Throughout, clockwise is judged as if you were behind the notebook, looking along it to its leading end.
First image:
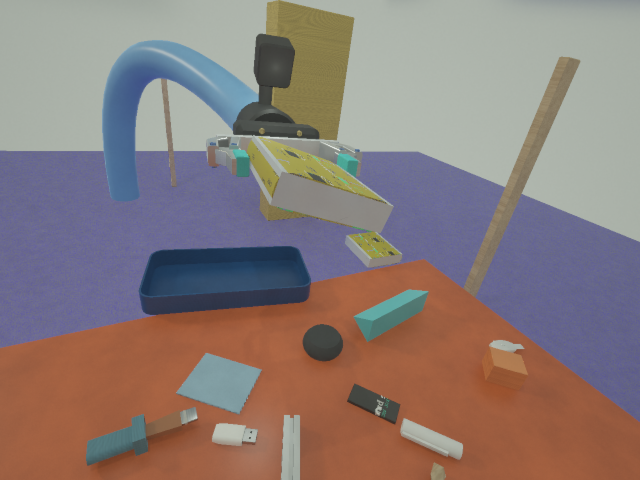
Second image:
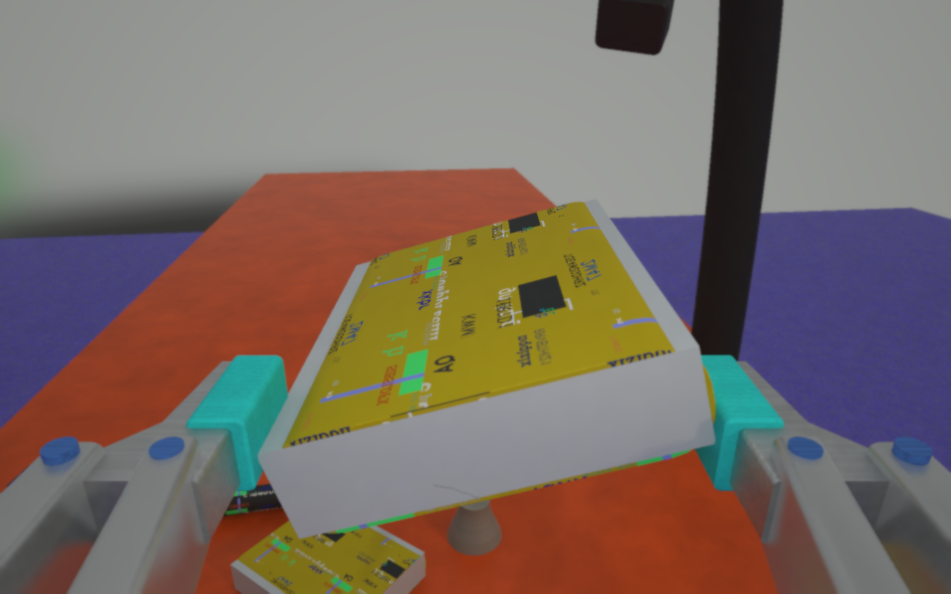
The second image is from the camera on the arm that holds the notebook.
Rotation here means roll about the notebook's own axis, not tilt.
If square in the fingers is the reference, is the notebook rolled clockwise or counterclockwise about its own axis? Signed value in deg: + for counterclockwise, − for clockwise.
16
